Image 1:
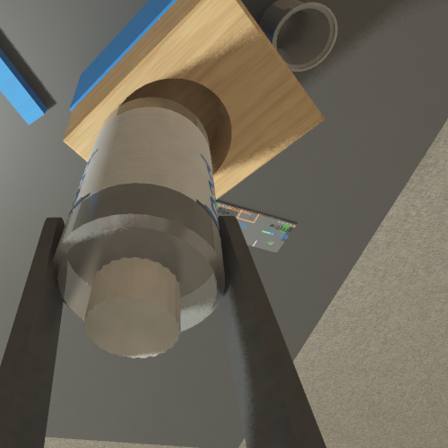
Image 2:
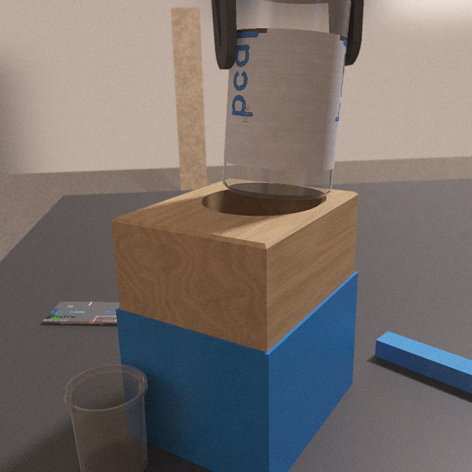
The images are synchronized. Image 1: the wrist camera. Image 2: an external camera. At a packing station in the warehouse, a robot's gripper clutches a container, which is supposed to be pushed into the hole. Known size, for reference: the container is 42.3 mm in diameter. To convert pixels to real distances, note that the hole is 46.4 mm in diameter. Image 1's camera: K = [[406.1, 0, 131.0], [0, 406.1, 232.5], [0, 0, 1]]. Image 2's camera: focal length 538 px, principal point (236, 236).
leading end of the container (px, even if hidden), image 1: (152, 150)
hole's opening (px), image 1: (170, 141)
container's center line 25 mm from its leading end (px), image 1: (148, 186)
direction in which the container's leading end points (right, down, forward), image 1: [0.09, -0.63, 0.77]
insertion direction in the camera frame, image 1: [-0.01, -0.60, 0.80]
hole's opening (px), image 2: (261, 199)
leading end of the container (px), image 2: (276, 190)
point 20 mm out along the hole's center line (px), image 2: (260, 147)
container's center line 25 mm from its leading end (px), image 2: (281, 125)
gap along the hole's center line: 2.4 mm
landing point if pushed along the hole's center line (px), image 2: (276, 196)
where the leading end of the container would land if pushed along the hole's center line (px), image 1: (151, 147)
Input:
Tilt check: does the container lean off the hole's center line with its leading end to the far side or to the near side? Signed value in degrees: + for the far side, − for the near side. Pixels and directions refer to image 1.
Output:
-1
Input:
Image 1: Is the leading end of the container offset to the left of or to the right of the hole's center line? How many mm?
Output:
left, 7.2 mm
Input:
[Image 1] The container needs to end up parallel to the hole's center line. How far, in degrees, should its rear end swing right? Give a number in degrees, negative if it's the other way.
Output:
6
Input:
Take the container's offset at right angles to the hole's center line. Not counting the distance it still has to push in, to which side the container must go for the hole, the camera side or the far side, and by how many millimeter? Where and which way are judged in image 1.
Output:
To the camera side, 1.4 mm.
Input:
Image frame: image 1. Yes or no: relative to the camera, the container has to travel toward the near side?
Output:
Yes
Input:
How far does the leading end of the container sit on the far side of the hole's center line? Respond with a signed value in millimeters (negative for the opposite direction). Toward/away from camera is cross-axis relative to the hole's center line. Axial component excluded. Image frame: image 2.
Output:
4.5
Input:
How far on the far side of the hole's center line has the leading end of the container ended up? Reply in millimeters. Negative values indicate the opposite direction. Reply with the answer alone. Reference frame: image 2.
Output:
4.5
